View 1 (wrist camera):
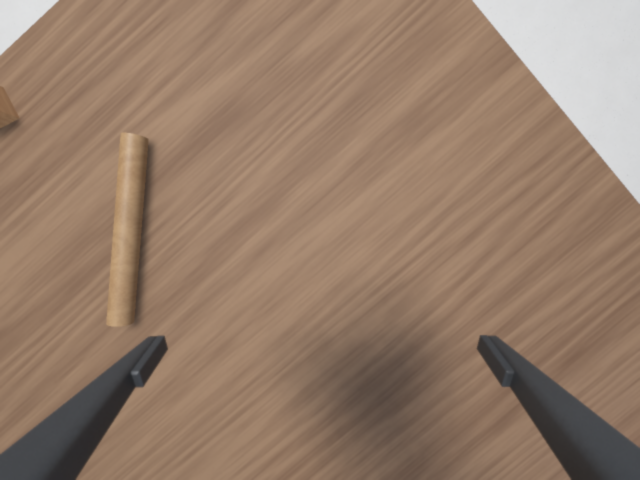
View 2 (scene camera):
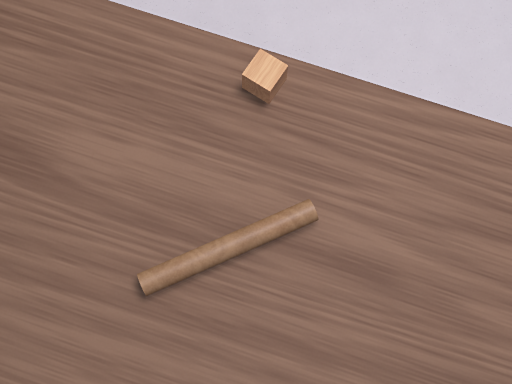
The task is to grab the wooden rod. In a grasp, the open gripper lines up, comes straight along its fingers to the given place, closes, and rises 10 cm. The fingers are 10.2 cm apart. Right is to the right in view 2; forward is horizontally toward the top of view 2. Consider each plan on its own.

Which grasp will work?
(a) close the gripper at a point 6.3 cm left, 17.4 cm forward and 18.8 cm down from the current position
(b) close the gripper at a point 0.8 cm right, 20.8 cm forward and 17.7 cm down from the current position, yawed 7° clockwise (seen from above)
(a)

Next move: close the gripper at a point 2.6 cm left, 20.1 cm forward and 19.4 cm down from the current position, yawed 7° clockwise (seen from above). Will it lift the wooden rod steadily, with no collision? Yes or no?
Yes

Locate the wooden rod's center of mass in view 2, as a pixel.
(228, 246)

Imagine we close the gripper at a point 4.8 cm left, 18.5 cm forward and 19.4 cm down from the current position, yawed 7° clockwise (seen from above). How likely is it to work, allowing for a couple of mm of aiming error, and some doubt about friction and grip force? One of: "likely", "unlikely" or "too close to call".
likely

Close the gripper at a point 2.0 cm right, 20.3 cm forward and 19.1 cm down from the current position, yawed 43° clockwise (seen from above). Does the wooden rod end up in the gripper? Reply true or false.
false

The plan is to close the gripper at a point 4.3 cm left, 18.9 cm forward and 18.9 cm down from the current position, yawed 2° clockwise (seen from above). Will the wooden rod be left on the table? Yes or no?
No
